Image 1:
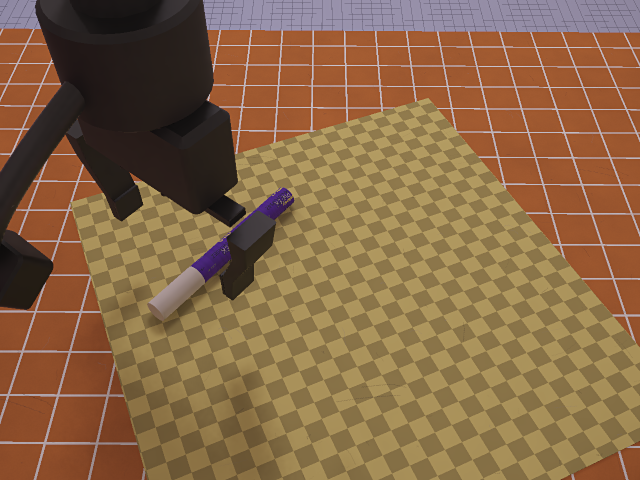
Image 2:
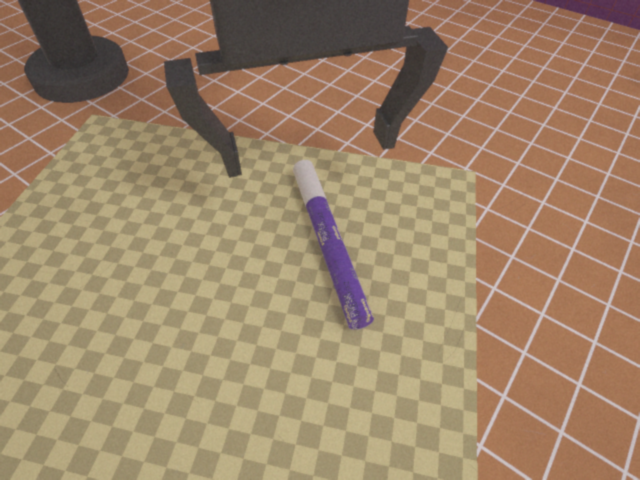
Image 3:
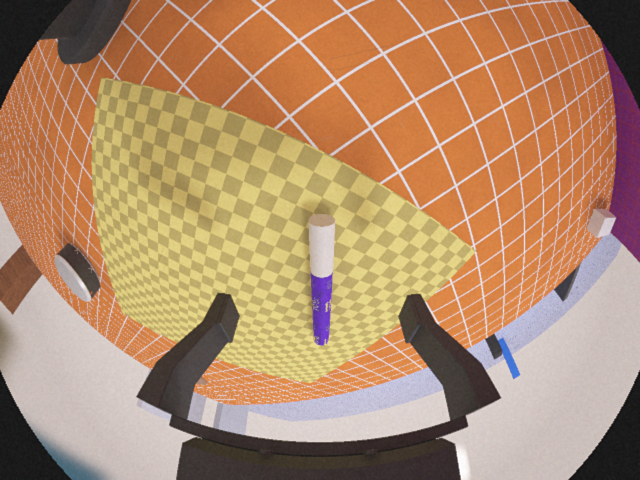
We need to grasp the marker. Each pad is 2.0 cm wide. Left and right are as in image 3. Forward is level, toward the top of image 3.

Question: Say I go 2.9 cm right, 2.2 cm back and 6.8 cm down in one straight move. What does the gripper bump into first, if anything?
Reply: The table
